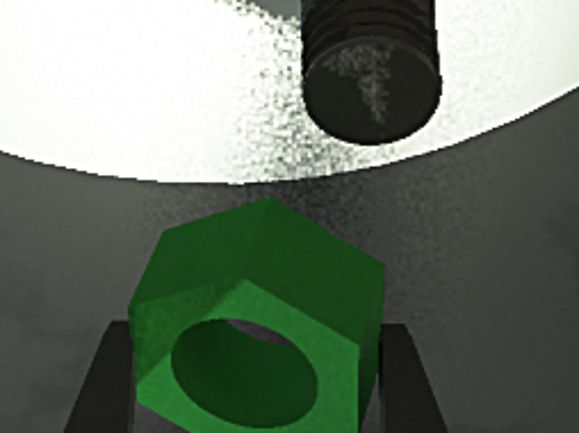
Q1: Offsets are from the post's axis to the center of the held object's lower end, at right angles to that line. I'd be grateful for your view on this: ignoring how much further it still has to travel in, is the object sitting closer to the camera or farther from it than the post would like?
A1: farther
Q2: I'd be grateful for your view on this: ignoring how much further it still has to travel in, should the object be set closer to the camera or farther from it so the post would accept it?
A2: closer
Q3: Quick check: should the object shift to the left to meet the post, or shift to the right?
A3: It should shift to the right.
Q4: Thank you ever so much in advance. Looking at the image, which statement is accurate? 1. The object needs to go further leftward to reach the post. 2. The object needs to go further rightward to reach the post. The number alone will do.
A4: 2
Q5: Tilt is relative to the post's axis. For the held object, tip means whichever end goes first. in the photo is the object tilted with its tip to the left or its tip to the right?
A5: right
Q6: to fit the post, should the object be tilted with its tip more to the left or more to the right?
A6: left
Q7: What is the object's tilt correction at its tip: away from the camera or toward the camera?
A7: The tip needs 3.0° toward the camera.
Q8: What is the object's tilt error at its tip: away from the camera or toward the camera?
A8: The tip is off by 3.0° away from the camera.
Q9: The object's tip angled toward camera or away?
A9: away
